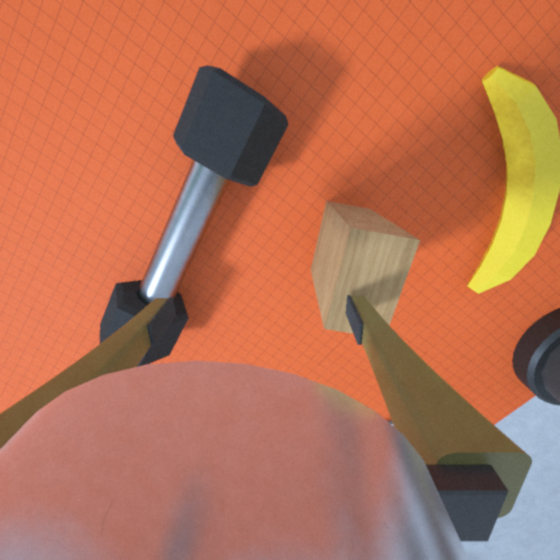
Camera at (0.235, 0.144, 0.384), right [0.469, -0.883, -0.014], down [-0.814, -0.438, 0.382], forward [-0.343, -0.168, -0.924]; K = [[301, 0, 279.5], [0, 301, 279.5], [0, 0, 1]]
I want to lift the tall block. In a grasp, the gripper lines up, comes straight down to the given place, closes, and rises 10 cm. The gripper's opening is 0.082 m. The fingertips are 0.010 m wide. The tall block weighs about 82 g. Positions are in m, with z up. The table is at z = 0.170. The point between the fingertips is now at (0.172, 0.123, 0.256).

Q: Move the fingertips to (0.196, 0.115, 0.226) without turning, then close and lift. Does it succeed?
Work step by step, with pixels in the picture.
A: Open fingertips: (222, 252) and (372, 250)
Their height above the table: 0.056 m
Way in: a finger hits the tall block at (390, 278).
Answer: No

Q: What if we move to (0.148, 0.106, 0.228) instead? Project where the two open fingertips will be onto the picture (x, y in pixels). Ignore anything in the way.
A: (202, 328) and (339, 326)

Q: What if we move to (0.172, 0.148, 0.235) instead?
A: (144, 268) and (298, 266)

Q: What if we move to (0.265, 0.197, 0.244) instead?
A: (86, 10) and (308, 4)

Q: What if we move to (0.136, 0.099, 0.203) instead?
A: (215, 326) and (333, 325)
